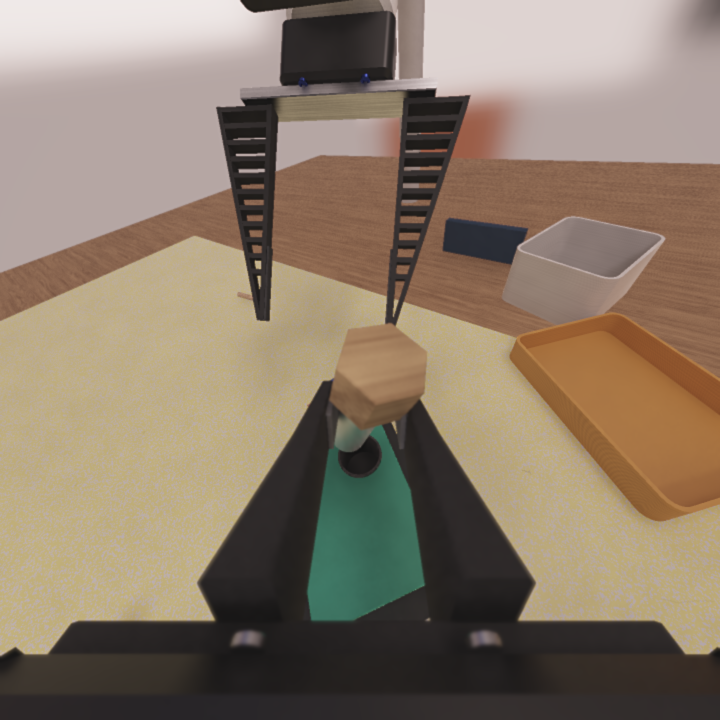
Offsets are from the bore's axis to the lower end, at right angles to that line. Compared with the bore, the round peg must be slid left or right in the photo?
Right
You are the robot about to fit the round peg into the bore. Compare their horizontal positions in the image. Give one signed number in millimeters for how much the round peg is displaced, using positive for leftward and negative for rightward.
+3 mm
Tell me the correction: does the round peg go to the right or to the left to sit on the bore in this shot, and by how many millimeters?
To the right, 3 millimeters
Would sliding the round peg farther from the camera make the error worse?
Yes
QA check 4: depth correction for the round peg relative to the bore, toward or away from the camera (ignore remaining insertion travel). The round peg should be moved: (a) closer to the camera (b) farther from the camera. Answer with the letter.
a
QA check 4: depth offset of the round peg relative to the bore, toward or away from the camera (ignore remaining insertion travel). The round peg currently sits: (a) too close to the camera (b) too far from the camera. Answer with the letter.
b
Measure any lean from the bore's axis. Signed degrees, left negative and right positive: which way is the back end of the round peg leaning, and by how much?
+14°
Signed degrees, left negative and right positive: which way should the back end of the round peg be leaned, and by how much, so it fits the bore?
-14°
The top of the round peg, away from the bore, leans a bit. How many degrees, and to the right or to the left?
14° to the right
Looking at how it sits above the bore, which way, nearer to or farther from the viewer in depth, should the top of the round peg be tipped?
Away from the viewer
